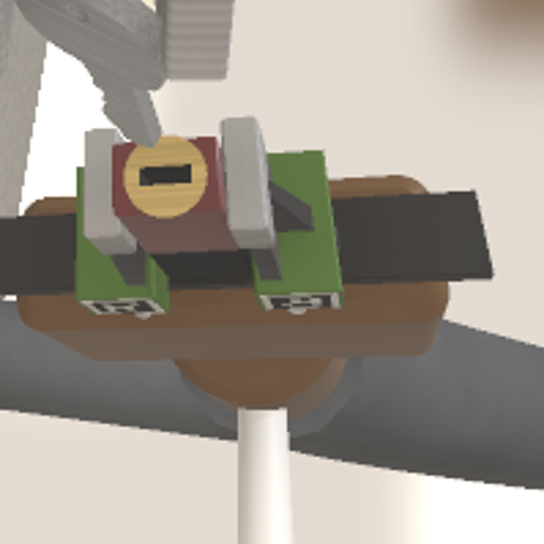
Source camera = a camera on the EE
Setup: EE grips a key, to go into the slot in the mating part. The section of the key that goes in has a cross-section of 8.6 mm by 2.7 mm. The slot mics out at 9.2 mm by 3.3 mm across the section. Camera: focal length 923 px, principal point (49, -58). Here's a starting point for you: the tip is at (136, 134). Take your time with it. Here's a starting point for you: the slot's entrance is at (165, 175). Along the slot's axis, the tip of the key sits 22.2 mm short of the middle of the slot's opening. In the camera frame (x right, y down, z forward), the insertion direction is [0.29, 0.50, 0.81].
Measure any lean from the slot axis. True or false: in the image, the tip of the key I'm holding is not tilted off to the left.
False
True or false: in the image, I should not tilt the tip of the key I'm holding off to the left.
True
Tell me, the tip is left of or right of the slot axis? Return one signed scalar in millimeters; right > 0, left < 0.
0
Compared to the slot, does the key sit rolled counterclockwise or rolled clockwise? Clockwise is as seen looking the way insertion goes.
Clockwise
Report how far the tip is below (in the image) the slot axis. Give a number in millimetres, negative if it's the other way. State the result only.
0
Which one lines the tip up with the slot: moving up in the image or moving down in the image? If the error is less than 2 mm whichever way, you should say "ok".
ok
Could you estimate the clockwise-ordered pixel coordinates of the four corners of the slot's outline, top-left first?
(138, 167), (190, 164), (191, 182), (139, 186)
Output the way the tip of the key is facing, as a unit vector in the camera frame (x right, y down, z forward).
[0.22, 0.53, 0.82]
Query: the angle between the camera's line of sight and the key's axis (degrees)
22°
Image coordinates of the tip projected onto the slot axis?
(138, 132)
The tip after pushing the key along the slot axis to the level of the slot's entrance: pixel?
(163, 177)
